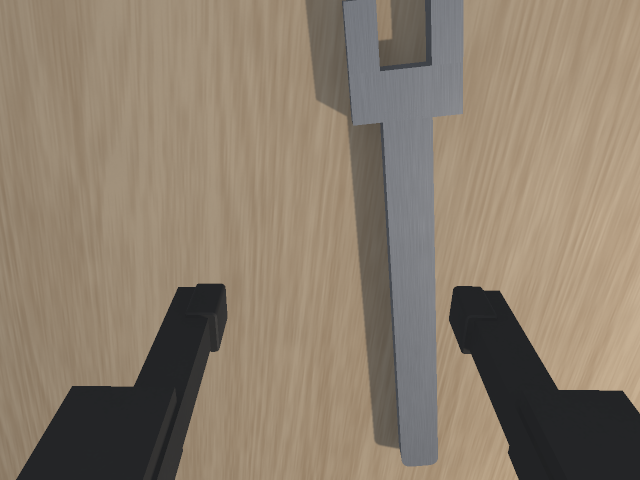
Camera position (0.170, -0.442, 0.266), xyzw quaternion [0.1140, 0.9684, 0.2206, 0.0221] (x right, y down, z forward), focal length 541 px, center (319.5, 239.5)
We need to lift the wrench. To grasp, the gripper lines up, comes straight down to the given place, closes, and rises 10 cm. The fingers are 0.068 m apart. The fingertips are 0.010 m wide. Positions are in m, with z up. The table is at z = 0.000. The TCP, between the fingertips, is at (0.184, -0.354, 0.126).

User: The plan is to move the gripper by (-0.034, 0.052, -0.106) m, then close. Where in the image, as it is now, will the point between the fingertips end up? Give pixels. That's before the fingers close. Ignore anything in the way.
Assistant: (417, 262)

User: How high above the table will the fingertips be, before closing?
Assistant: 0.020 m

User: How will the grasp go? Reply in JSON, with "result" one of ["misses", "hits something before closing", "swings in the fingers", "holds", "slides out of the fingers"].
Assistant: {"result": "misses"}

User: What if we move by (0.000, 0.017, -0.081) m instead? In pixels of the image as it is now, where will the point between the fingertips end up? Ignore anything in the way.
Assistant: (340, 237)

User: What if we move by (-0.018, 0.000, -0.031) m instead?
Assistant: (386, 244)

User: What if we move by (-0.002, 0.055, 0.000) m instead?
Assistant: (378, 433)

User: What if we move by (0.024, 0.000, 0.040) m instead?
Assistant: (249, 412)
